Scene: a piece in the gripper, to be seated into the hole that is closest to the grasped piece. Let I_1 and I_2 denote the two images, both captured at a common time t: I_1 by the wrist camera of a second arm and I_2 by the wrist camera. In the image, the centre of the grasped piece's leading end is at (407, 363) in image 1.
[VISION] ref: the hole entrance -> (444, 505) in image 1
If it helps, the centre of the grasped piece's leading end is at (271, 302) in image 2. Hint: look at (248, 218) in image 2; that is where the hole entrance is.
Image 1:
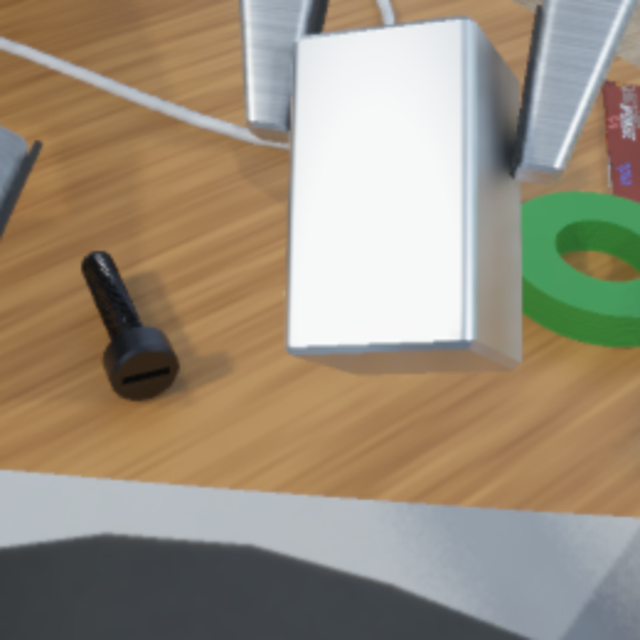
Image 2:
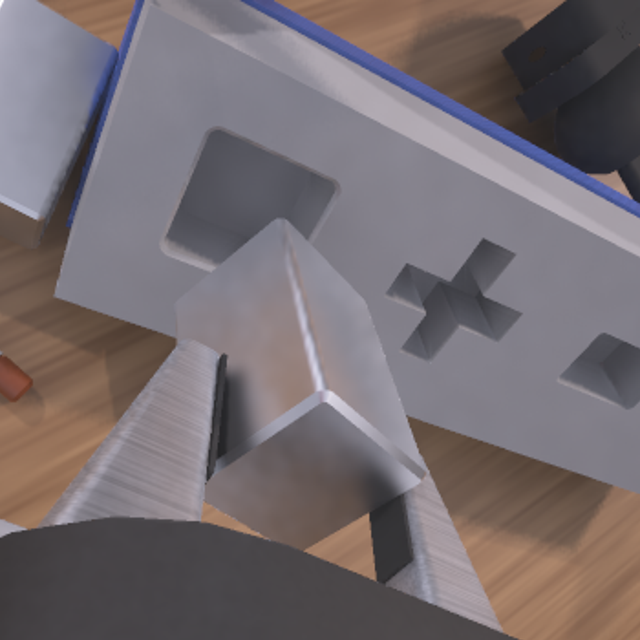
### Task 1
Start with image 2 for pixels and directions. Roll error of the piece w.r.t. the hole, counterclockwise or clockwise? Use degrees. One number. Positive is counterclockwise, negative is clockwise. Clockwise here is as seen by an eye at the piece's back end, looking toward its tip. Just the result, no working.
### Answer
-23.3
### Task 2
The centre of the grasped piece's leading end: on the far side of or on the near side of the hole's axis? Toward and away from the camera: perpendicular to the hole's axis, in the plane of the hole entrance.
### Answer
Far side
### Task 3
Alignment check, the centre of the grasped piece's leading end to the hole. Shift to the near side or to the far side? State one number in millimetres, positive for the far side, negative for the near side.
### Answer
-7.5
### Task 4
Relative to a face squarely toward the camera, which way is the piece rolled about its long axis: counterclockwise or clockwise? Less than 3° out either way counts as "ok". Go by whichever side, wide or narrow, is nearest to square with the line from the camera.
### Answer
Counterclockwise
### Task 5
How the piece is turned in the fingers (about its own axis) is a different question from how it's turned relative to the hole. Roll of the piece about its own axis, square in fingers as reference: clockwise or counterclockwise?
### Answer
Clockwise
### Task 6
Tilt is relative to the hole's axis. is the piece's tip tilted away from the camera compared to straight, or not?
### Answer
no
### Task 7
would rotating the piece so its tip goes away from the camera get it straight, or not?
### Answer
yes
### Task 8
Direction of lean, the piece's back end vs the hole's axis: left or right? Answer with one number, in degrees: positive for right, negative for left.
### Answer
2.6
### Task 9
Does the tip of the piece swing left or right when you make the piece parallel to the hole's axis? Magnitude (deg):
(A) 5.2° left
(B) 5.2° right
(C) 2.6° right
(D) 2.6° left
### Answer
C
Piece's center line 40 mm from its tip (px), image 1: (410, 94)
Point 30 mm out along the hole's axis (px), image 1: (459, 288)
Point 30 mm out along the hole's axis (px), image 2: (257, 301)
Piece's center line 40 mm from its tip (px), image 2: (302, 456)
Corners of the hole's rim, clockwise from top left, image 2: (212, 128), (339, 187), (278, 293), (161, 248)
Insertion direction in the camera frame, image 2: [-0.09, -0.70, 0.71]
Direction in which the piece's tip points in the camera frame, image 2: [-0.14, -0.72, 0.68]
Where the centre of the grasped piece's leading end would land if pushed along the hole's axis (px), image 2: (265, 249)
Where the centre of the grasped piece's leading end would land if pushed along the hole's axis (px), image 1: (397, 502)
